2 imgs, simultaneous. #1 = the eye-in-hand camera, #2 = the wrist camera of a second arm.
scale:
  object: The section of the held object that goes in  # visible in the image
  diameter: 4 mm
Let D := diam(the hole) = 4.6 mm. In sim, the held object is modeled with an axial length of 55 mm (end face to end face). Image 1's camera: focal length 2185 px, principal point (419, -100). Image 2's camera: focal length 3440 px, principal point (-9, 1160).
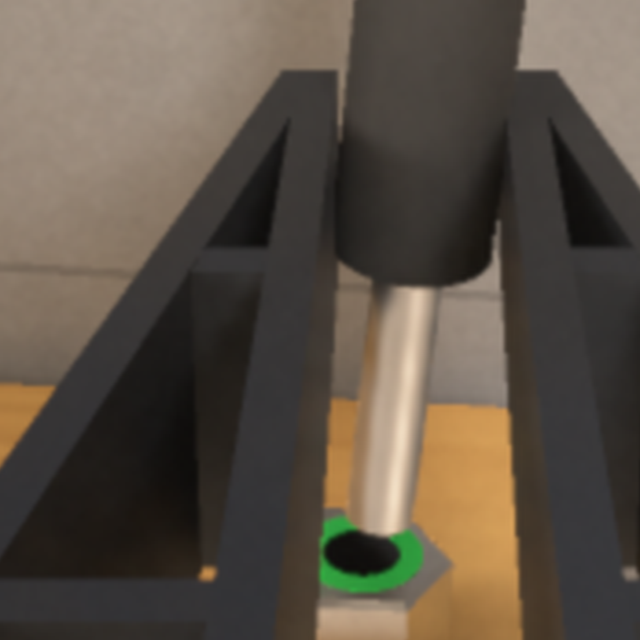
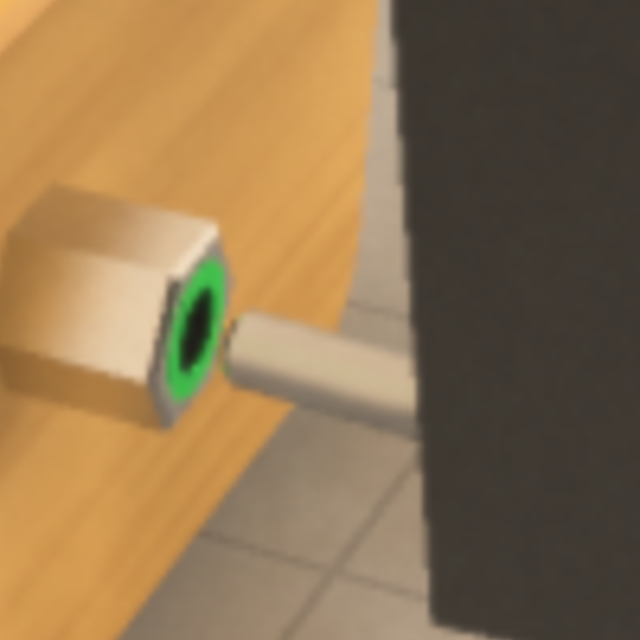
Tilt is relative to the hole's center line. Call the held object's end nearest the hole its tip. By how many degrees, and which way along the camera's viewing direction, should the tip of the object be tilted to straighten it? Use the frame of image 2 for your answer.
2.5° toward the camera
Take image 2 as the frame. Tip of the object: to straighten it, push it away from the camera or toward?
Toward
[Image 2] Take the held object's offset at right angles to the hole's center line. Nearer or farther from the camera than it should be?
nearer
